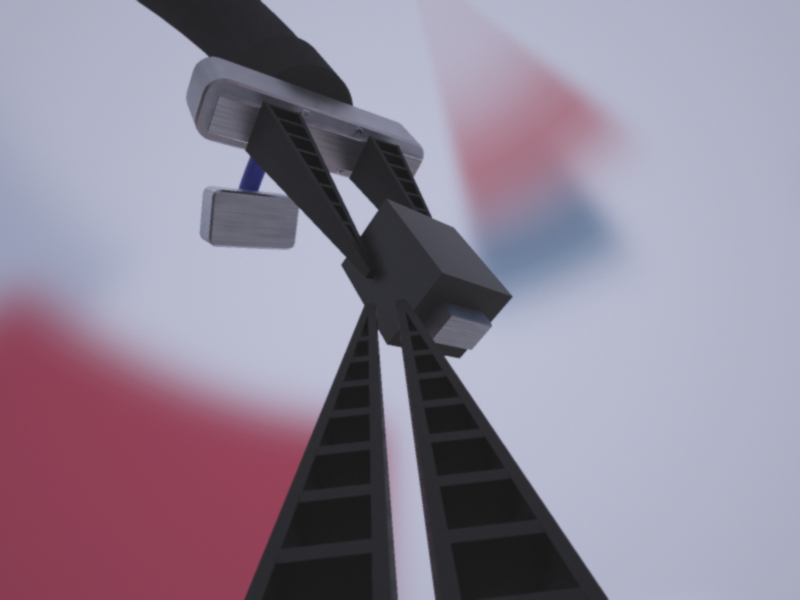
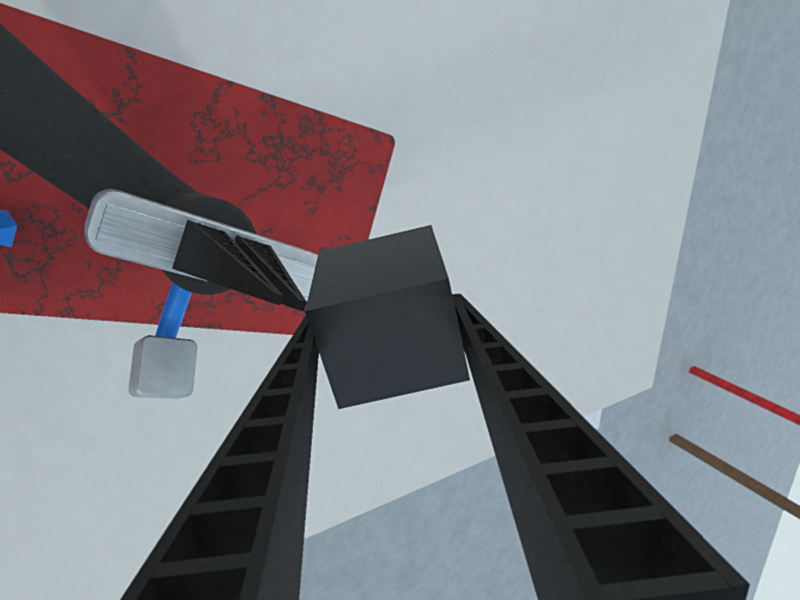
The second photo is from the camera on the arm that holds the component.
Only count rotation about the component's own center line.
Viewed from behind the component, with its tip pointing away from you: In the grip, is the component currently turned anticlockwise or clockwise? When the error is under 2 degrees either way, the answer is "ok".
anticlockwise
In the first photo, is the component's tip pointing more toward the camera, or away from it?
toward
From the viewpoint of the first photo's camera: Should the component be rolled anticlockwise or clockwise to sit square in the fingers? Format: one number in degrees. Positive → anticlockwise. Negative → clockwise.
8
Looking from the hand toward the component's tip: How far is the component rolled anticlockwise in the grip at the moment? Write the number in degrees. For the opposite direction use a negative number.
8
